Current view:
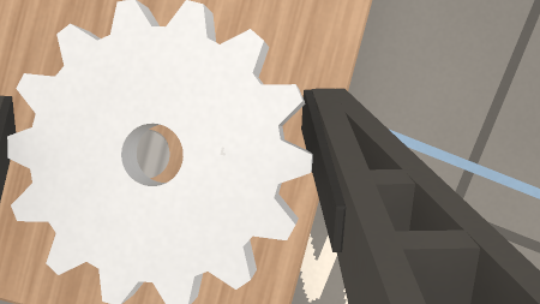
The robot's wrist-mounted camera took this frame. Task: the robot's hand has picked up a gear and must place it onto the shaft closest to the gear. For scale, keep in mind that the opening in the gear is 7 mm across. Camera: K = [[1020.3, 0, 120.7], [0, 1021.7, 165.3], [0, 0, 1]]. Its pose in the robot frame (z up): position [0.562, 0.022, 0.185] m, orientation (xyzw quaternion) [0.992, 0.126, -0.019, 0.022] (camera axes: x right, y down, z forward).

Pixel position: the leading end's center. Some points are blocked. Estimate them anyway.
(165, 153)

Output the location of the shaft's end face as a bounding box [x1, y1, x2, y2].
[121, 130, 169, 178]

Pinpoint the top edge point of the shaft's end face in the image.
(145, 130)

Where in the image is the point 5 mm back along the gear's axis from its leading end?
(157, 154)

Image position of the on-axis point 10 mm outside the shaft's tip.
(143, 156)

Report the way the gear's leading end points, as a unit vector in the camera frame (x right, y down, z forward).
[0.21, -0.03, 0.98]

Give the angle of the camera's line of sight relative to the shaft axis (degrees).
1.9°

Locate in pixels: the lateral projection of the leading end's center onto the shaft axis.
(143, 157)

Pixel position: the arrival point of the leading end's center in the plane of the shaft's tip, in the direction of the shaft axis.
(165, 150)

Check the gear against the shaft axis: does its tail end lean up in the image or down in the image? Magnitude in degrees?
up, 0.5°

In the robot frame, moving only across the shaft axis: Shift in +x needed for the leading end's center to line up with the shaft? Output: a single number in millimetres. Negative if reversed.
-2.4

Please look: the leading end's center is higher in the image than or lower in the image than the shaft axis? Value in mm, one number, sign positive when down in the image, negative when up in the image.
-0.5

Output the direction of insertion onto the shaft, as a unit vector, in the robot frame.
[0.00, 0.00, -1.00]

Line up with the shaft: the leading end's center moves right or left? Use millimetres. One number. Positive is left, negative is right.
2.6

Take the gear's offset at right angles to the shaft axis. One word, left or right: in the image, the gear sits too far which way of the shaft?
right

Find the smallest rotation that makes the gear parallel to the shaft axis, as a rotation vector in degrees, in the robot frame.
[-2, 9, 0]

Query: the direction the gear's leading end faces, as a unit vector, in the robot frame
[0.16, 0.03, -0.99]

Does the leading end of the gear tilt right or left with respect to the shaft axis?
right

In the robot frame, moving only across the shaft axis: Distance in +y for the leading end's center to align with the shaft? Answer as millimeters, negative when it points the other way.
-1.2

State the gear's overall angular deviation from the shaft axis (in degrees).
9.5°
